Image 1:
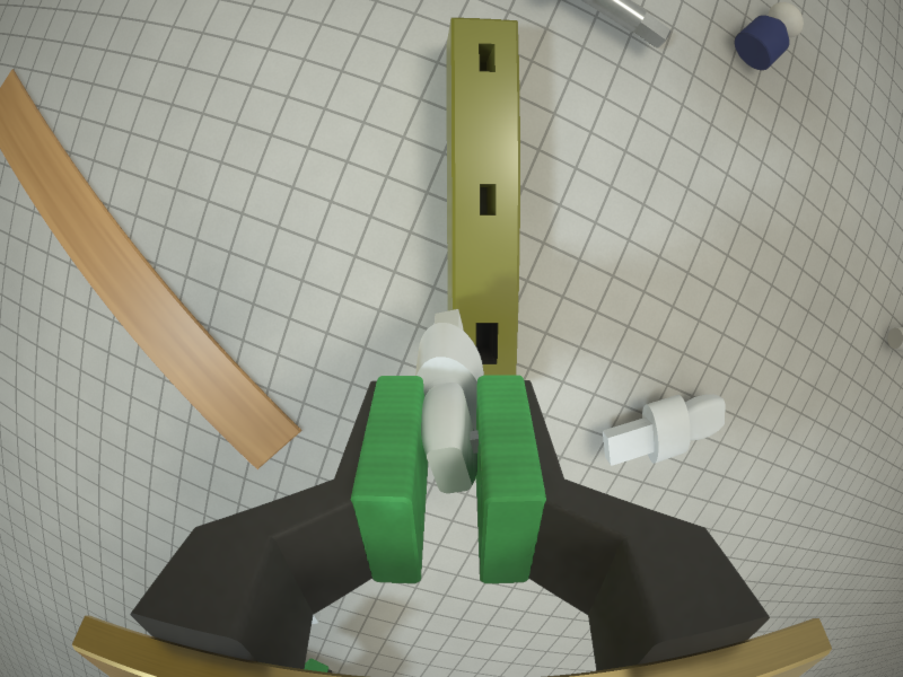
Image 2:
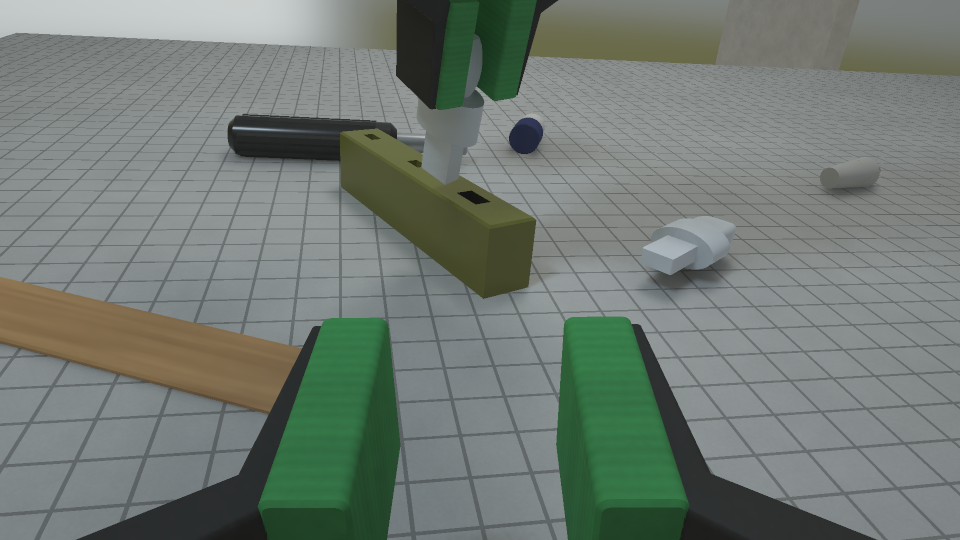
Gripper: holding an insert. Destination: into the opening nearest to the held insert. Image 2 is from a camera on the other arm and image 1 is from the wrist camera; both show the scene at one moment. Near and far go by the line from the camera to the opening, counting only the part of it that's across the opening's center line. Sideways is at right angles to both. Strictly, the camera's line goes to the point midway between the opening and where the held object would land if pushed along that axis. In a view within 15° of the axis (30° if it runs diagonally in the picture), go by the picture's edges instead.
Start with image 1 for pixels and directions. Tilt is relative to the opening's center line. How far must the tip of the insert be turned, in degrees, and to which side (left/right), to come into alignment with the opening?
9.1 degrees, left
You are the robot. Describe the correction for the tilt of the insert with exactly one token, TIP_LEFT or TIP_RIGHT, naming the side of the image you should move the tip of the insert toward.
TIP_LEFT
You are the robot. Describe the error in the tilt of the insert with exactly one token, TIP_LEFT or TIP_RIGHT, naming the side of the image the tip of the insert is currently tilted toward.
TIP_RIGHT
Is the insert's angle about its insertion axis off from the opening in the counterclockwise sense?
Yes.
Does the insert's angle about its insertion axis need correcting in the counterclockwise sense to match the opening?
No.
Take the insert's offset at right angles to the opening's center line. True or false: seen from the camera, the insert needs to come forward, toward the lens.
False
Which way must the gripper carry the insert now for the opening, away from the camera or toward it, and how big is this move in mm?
Away from the camera, 8.9 mm.
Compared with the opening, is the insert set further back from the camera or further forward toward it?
Further forward
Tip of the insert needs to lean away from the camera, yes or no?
Yes
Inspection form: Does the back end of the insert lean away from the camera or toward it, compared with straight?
The back end leans 13.3° away from the camera.
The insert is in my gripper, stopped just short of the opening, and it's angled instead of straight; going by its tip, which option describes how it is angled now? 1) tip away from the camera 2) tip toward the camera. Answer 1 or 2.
2
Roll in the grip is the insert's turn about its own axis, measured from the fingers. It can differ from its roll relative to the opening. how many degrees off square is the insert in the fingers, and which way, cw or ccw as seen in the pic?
12.2° ccw
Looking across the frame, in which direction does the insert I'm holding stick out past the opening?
To the left.
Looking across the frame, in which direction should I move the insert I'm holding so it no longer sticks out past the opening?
To the right.
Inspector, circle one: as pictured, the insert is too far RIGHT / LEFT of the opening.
Left
